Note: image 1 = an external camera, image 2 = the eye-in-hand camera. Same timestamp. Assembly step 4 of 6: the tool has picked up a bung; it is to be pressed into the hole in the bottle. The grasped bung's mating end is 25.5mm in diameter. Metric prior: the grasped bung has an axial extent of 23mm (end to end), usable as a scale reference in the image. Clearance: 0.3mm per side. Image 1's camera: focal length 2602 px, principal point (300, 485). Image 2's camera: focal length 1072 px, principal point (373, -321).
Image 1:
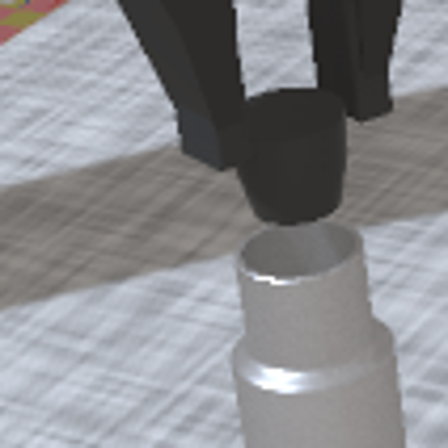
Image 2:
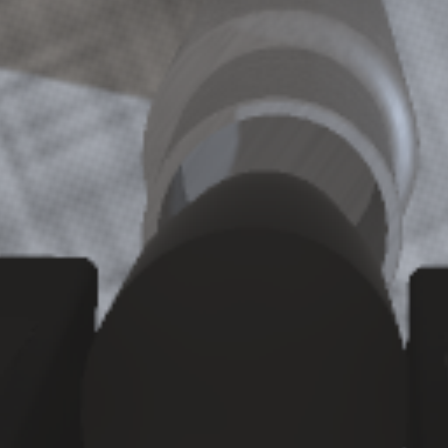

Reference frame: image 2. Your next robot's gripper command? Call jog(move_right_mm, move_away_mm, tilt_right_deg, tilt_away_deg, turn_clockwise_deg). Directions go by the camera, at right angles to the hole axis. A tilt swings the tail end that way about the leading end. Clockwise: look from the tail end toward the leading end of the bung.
jog(0.7, 0.7, 0, 0, 0)
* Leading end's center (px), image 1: (296, 203)
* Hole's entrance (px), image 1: (298, 248)
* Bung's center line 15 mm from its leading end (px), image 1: (288, 144)
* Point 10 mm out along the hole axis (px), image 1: (293, 209)
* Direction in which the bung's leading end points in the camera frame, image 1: [0.12, 0.82, 0.55]
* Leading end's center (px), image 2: (261, 273)
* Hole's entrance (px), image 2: (273, 234)
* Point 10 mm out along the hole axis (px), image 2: (268, 274)
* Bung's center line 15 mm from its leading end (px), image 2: (252, 351)
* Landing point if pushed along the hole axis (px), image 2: (267, 226)
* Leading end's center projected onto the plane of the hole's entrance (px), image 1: (302, 248)
